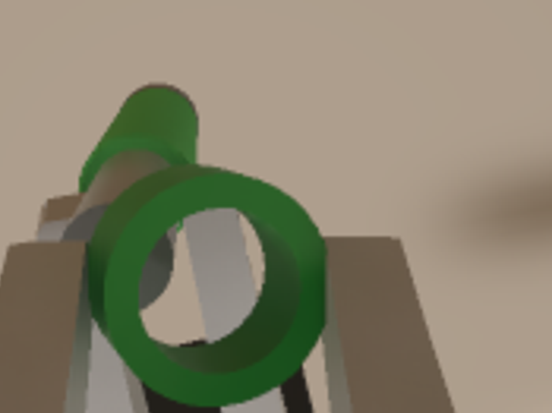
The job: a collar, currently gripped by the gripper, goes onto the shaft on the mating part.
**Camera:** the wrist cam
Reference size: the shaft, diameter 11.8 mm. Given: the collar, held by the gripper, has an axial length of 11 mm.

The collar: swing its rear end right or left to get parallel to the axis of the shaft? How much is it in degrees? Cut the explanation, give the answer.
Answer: 14.9 degrees left
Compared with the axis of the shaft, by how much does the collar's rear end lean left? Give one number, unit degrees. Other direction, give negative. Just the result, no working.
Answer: -14.9
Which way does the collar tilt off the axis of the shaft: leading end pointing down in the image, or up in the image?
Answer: down
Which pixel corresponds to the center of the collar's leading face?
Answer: (191, 271)
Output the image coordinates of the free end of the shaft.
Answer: (115, 260)
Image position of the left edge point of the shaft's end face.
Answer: (57, 260)
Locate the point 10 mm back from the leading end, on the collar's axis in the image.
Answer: (219, 291)
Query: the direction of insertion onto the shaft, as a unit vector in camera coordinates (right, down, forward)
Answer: [-0.02, -0.22, 0.98]
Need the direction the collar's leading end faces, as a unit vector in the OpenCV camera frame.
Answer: [-0.28, -0.15, 0.95]
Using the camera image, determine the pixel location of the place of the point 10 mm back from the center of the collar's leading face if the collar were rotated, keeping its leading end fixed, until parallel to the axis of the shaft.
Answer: (190, 299)
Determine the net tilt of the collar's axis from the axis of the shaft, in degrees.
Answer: 15.4
